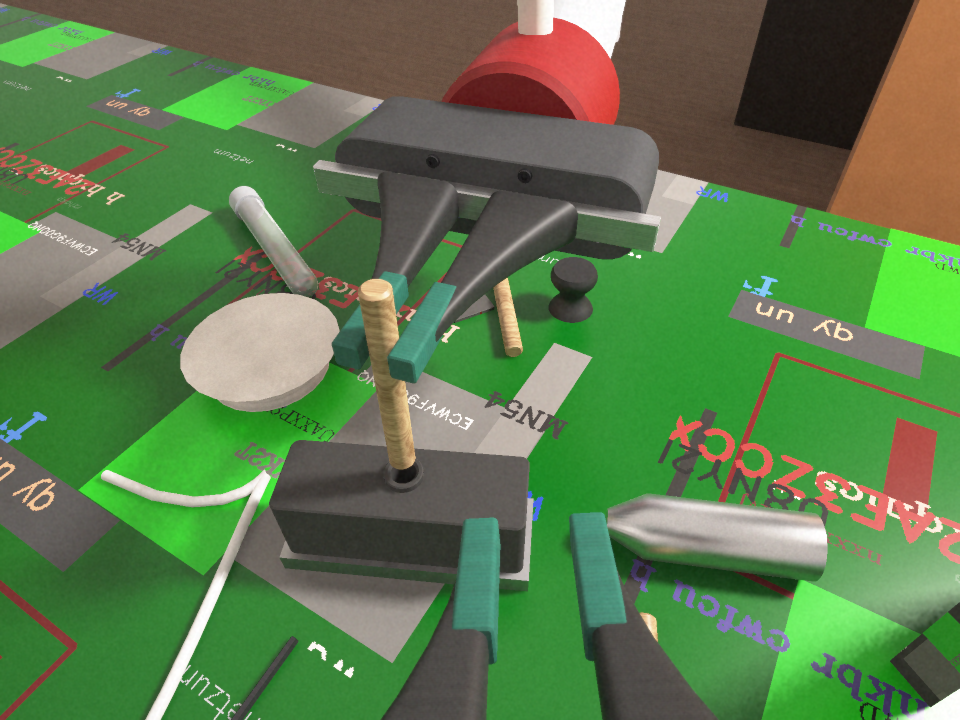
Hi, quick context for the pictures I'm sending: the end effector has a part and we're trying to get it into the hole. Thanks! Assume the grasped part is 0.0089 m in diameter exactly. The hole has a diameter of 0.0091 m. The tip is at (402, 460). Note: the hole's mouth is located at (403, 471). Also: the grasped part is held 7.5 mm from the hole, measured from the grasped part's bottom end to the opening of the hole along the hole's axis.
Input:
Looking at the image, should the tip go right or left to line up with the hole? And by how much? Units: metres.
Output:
0.000 m
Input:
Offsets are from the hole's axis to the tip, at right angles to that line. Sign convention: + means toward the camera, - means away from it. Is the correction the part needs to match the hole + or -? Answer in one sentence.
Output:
The correction is -.
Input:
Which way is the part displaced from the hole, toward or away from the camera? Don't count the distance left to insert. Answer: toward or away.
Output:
toward
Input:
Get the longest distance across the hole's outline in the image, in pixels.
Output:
26 px
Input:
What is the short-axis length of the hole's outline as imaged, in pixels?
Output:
21 px
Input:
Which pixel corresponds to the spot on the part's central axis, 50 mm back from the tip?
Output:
(385, 356)
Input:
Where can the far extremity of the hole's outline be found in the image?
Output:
(401, 460)
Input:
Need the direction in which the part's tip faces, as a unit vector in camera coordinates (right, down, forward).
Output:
[0.01, 0.70, 0.71]
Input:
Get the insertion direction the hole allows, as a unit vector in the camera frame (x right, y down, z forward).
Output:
[0.02, 0.70, 0.71]
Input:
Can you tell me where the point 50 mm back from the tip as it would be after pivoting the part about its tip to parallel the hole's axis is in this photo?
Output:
(383, 356)
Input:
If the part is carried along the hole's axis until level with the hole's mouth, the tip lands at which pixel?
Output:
(404, 472)
